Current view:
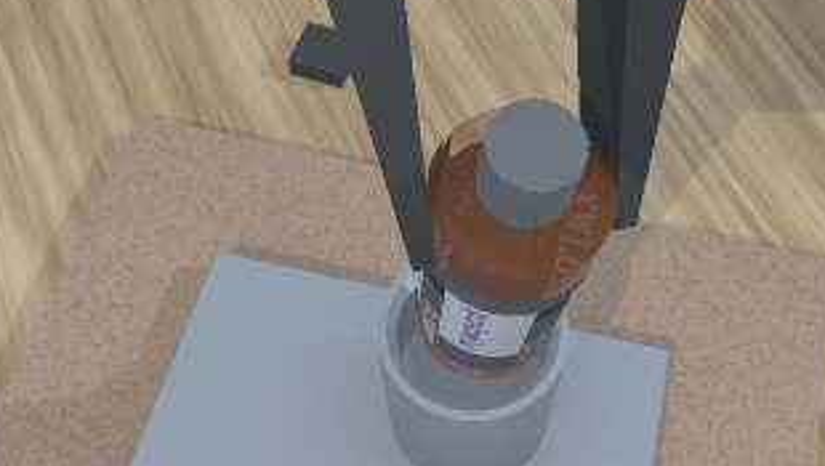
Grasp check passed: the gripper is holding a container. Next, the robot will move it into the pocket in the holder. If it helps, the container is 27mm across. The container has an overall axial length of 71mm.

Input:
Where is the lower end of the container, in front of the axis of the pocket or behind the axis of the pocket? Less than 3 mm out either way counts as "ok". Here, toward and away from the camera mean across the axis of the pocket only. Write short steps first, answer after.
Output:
Bottom at (483, 314), pocket at (473, 328)
Gap along the axis ≈ 10.5 mm
Pushed straight in, it lands at (481, 335)
Its miss has a component of 6.9 px toward the viewer
Scale that way ≈ 4.5 px/mm
Offset = 6.9 / 4.5 = 1.5 mm
Answer: ok
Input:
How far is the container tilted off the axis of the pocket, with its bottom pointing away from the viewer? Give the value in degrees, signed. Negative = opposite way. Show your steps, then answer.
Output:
Bottom at (483, 314)
50 mm back along its center line: (516, 211)
If it were straight, that would be at (495, 173)
The difference has a component of 34.3 px toward the viewer
At about 5.75 px/mm, that's 34.3 / 5.75 = 6.0 mm
Its top leans asin(6.0 / 50) = 7° that way, so its bottom points away from the viewer
Answer: 7
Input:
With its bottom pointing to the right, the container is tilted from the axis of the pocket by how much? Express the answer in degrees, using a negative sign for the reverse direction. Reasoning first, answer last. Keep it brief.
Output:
Bottom at (483, 314)
50 mm back along its center line: (516, 211)
If it were straight, that would be at (495, 173)
The difference has a component of 23.4 px to the right
At about 6.76 px/mm, that's 23.4 / 6.76 = 3.5 mm
Its top leans asin(3.5 / 50) = 4° that way, so its bottom points to the left
Answer: -4
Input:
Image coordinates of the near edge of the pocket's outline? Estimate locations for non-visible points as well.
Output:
(468, 401)
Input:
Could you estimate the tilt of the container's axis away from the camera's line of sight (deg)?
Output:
18
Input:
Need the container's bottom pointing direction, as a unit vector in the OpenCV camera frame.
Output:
[-0.09, 0.36, 0.93]
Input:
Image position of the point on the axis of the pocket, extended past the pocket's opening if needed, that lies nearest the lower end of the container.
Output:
(474, 306)
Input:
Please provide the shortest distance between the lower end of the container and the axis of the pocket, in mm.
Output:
2.4
